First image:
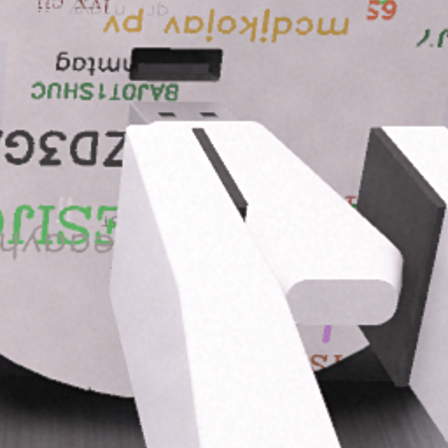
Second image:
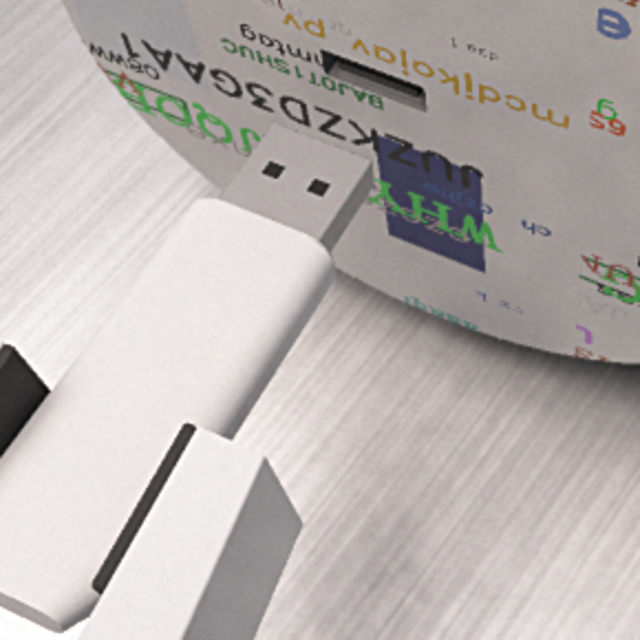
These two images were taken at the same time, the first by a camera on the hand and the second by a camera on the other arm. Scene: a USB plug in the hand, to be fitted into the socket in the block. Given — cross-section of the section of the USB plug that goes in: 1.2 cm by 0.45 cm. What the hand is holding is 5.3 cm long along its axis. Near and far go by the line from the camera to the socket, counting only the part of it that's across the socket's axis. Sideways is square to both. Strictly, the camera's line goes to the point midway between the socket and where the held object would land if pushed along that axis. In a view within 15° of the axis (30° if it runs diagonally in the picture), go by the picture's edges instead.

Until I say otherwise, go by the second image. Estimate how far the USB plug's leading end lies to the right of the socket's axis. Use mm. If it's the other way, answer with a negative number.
-0.5
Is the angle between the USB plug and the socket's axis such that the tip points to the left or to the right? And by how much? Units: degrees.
3 deg right
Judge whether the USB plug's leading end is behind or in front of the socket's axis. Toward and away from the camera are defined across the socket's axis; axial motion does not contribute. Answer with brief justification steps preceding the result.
The second image: tip at (324, 153), socket at (373, 80)
The first image: tip at (174, 117), socket at (175, 64)
Let g be the gap along the axis, d the offset away from the second image's camera, and s the offset to the right in the second image
s ≈ -0.5 mm
In the second image it looks 9.3 mm out along the axis: 0.88 g + 0.47 d = 9.3
In the first image it looks -4.0 mm across the axis (right is positive): -0.85 d + 0.53 s = -4.0
Solving: g = 8.2 mm, d = 4.4 mm
Answer: Behind
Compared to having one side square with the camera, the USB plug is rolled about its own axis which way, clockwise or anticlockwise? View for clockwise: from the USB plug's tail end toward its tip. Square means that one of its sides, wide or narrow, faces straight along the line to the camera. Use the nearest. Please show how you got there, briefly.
Across its tip, its midline runs from (275, 134) to (374, 172)
Square to the camera, that would run from (277, 121) to (371, 184)
So it's rolled about 24° anticlockwise
Answer: Anticlockwise
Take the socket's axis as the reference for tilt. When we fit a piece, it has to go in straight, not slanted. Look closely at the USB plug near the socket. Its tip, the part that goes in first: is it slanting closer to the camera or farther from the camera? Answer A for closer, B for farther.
B
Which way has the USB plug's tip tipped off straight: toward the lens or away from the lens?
Away from the lens, by 7°.
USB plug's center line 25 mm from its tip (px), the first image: (237, 187)
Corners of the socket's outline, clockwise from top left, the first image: (131, 47), (223, 48), (219, 82), (128, 81)
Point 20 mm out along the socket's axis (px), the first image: (221, 130)
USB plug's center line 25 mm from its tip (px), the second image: (196, 338)
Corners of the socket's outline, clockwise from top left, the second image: (319, 48), (424, 87), (427, 113), (324, 74)
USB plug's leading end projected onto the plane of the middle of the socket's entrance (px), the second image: (360, 95)
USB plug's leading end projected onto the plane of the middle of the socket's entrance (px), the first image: (157, 91)
